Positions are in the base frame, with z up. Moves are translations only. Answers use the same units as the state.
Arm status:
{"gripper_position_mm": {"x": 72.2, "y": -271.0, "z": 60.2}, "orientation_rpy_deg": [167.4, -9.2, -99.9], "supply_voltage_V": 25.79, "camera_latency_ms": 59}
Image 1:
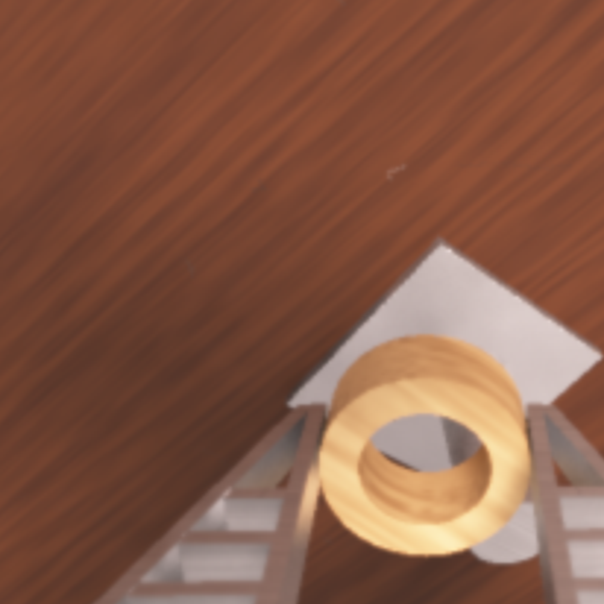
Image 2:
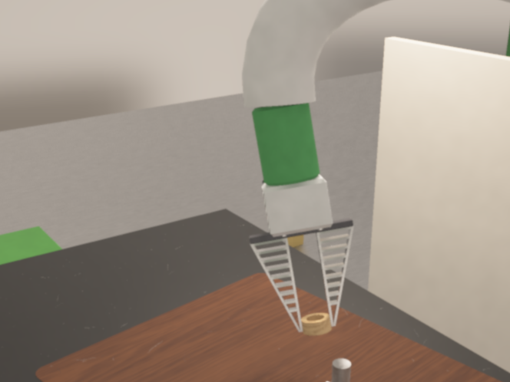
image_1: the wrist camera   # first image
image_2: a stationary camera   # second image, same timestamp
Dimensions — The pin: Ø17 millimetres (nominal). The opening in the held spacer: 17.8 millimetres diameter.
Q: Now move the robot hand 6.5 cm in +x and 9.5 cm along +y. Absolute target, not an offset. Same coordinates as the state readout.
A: {"x": 137.2, "y": -176.0, "z": 60.2}
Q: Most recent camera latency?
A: 59 ms
